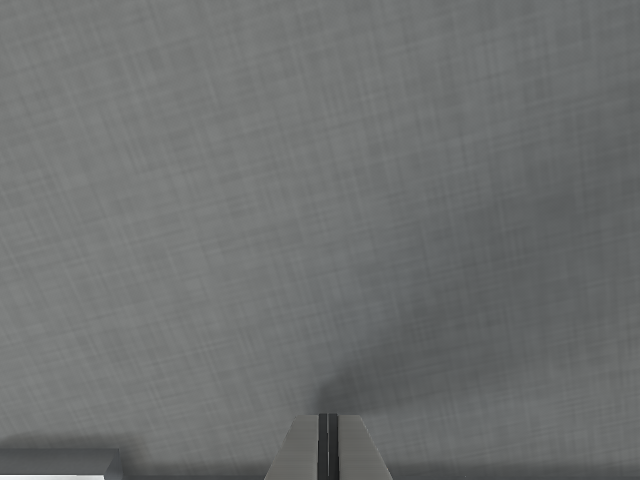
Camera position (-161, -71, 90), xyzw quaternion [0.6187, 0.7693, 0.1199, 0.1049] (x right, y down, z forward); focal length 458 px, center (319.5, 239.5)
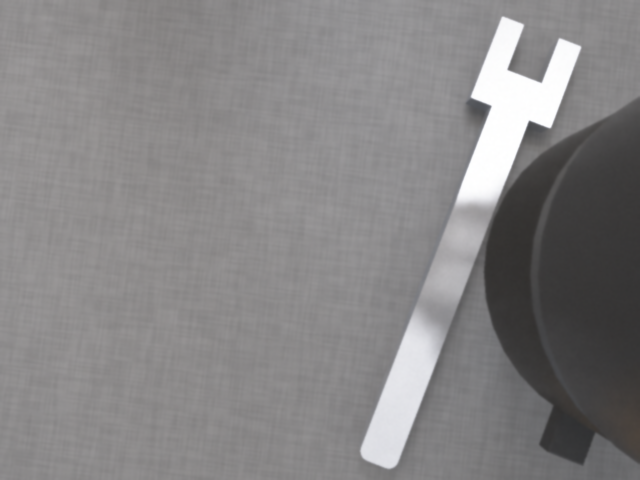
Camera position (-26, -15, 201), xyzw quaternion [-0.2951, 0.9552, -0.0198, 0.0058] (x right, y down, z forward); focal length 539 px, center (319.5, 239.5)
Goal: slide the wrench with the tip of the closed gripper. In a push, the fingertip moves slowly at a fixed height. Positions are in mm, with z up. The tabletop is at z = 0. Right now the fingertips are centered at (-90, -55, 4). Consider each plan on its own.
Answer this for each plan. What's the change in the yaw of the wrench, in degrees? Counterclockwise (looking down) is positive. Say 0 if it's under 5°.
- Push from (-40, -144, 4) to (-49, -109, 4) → 0
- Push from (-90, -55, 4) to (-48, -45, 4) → -14
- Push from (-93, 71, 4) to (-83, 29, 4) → 0
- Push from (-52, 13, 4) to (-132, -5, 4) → 35
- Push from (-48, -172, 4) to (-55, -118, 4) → 0
